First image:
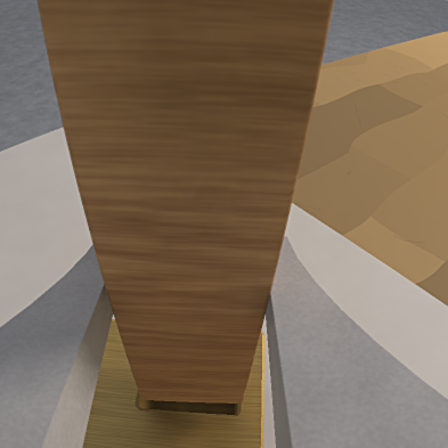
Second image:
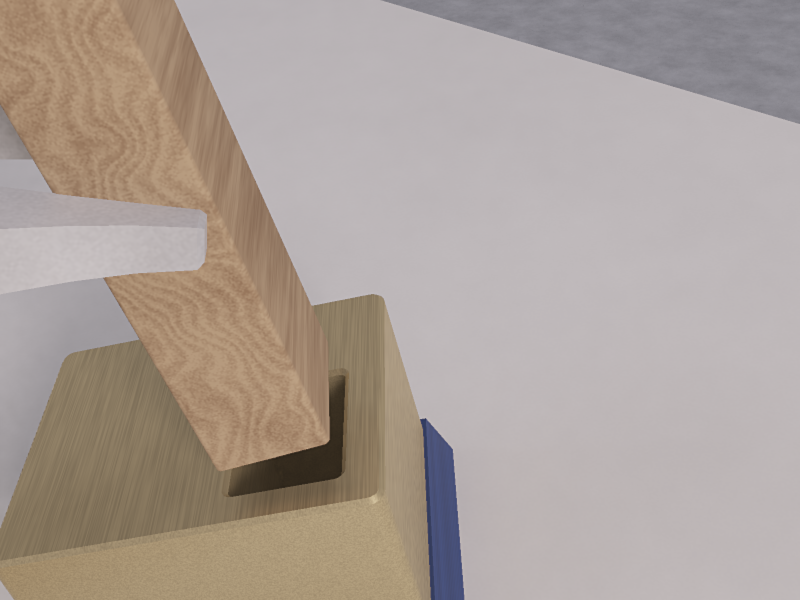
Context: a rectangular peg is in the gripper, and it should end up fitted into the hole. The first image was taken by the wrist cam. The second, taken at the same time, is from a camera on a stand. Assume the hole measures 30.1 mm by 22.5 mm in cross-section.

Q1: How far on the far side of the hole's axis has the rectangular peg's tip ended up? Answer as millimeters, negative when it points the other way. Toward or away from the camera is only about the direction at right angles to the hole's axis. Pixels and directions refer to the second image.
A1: -0.9
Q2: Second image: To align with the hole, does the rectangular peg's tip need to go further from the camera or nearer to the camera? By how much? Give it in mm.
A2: 0.9 mm further
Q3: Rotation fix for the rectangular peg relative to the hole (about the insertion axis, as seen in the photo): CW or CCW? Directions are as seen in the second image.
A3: CW
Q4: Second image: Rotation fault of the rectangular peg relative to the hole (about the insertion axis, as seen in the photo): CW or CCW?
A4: CCW
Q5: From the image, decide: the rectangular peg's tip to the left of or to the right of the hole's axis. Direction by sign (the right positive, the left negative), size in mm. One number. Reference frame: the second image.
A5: -0.4
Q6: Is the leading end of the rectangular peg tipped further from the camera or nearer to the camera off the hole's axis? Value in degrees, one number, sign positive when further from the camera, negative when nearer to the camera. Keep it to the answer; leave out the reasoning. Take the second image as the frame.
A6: 0
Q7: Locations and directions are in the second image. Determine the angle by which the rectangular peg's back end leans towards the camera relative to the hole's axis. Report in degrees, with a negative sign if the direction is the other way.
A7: 0
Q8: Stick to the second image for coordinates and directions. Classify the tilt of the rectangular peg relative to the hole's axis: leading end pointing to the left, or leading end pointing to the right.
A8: Right
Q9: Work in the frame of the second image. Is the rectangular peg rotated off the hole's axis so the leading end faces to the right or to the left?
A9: Right
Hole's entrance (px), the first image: (190, 377)
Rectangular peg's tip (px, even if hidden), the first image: (192, 367)
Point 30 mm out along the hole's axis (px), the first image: (186, 330)
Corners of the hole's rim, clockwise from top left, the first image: (147, 342), (240, 348), (237, 414), (137, 406)
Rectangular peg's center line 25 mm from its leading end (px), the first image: (191, 331)
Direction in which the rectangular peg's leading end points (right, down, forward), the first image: [-0.04, 0.63, 0.77]
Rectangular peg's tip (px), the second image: (276, 405)
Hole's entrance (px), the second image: (288, 429)
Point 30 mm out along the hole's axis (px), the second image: (241, 313)
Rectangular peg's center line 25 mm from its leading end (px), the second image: (227, 309)
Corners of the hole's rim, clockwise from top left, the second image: (242, 389), (344, 370), (340, 474), (225, 494)
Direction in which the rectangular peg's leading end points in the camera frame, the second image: [0.29, 0.75, 0.60]
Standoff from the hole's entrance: 7.6 mm
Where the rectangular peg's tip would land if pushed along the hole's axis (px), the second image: (287, 432)
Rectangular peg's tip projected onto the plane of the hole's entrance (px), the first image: (193, 378)
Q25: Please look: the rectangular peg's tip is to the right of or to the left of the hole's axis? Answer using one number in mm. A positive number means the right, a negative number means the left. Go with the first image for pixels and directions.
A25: 1.0
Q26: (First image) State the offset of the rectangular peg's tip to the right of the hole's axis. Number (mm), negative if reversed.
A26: 1.0
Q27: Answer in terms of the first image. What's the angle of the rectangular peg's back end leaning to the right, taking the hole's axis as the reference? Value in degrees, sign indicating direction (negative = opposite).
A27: 1
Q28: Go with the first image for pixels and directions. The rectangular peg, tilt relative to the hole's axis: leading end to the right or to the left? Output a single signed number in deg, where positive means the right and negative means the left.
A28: -1
